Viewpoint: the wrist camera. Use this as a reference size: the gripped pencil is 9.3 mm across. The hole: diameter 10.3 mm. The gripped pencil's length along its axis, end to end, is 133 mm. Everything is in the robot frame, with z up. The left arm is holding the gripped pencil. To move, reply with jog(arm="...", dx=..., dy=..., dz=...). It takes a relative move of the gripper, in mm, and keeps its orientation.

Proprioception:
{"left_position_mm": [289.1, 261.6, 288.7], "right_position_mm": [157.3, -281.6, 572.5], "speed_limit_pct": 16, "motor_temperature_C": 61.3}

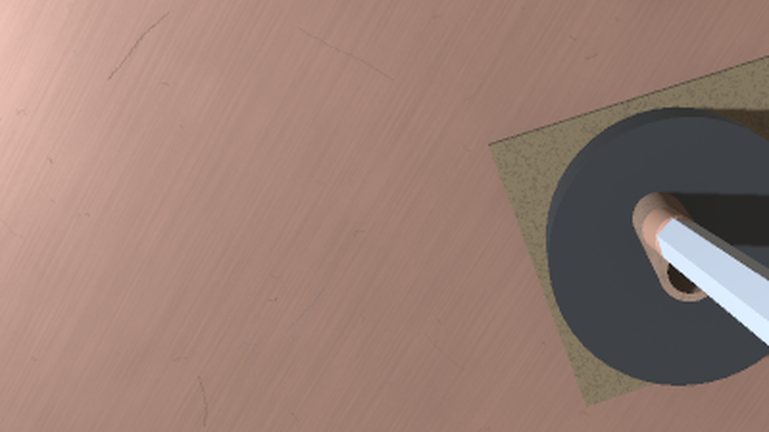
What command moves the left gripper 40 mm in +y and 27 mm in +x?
jog(arm="left", dx=27.0, dy=40.0, dz=0.0)
